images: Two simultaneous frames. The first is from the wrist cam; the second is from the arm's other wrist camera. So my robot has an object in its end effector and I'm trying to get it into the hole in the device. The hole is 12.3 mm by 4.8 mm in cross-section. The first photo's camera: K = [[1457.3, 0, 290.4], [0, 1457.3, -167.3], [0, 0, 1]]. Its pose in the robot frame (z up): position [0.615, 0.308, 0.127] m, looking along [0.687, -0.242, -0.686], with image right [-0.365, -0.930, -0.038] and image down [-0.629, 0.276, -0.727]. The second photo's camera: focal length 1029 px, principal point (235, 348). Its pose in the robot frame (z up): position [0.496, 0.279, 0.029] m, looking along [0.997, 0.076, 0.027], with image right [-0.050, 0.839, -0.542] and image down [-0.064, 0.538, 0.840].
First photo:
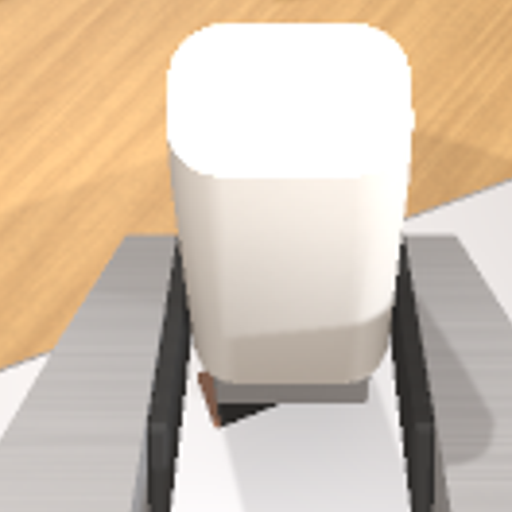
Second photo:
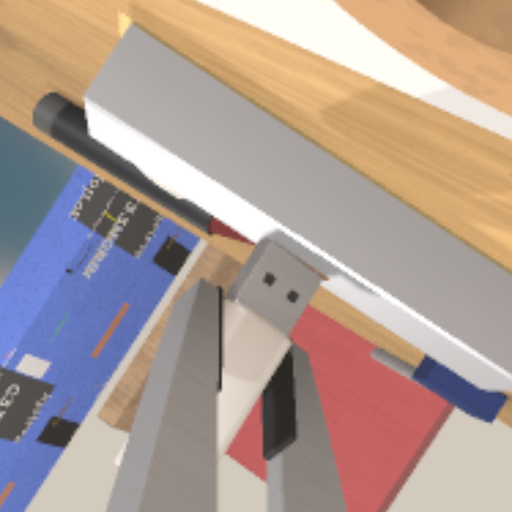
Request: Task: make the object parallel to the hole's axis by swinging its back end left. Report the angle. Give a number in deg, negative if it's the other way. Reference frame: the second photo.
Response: 1

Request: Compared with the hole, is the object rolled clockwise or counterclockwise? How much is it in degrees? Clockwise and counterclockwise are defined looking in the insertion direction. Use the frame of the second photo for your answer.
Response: clockwise, 22°

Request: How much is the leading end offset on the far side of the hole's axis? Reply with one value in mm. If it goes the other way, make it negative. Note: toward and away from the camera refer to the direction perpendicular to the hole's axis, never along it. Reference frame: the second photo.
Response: -0.8

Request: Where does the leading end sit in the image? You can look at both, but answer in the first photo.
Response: (291, 376)

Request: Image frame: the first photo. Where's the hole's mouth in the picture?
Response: (277, 373)

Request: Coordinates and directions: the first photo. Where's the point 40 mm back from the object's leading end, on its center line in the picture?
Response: (289, 134)

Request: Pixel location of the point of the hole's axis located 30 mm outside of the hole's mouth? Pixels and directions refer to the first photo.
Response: (273, 196)

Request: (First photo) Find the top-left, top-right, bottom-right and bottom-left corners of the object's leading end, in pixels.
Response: (217, 348), (365, 348), (367, 404), (215, 404)

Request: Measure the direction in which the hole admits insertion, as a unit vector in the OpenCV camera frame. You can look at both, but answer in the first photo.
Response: [0.00, 0.66, 0.75]

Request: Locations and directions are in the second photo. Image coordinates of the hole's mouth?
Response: (297, 260)

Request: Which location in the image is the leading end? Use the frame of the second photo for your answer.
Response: (292, 257)

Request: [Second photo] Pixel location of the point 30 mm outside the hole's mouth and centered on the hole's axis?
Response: (201, 411)

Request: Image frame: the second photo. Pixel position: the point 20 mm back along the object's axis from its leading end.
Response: (229, 359)

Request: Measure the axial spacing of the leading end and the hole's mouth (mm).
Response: 0.2 mm

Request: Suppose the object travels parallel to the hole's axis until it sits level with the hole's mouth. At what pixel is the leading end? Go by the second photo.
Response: (293, 256)

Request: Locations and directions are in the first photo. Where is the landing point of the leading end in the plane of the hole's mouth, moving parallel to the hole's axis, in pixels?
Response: (291, 377)

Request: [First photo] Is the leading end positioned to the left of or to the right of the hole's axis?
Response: right
